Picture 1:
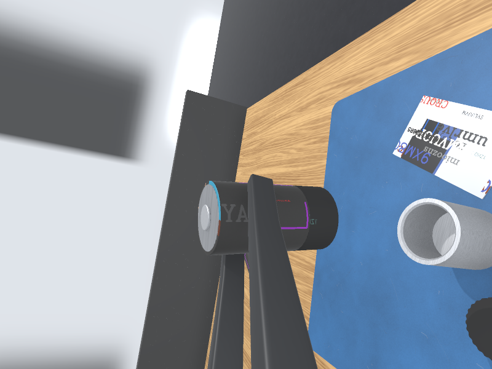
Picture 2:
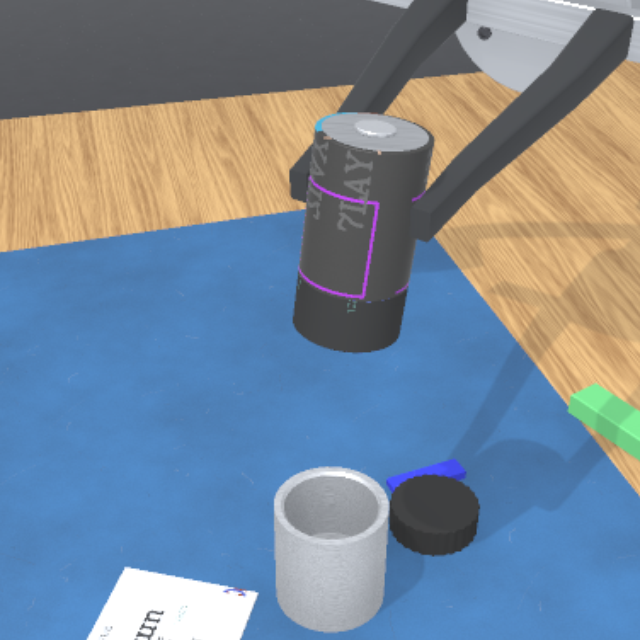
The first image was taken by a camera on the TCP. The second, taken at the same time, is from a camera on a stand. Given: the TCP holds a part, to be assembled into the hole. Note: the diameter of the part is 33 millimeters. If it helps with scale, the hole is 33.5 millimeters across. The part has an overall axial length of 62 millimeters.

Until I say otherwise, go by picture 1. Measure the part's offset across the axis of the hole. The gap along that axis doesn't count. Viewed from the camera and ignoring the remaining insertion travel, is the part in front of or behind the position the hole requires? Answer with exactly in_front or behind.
behind
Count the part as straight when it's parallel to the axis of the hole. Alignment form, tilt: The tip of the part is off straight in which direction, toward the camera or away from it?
The tip is off straight by 3° away from the camera.
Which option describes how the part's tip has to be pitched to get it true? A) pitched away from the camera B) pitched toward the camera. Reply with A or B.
B
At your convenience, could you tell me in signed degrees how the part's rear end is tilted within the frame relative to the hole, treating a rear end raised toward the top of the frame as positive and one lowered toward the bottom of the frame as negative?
-7°
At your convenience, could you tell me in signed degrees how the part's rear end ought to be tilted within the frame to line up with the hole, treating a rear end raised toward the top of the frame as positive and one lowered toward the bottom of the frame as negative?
+7°
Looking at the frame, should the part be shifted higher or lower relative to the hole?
Higher
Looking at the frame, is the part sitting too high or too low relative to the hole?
Too low
